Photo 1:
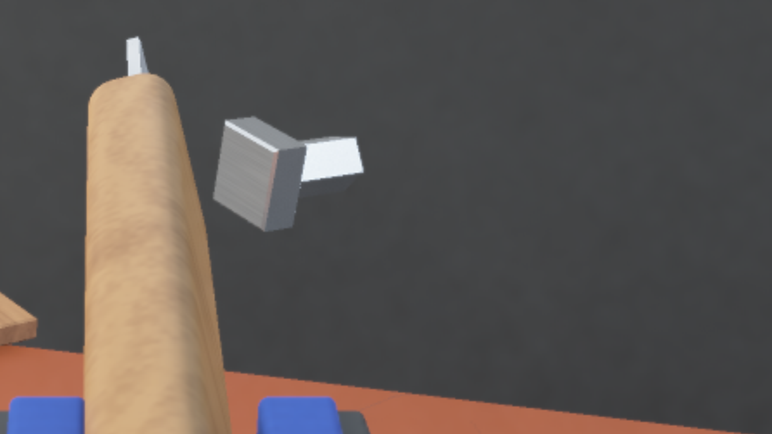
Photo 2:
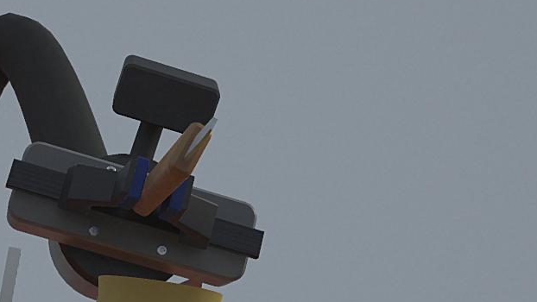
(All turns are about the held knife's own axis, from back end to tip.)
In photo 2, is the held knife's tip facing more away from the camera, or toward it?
Toward
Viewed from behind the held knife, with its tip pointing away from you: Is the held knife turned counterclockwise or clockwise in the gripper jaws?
Counterclockwise
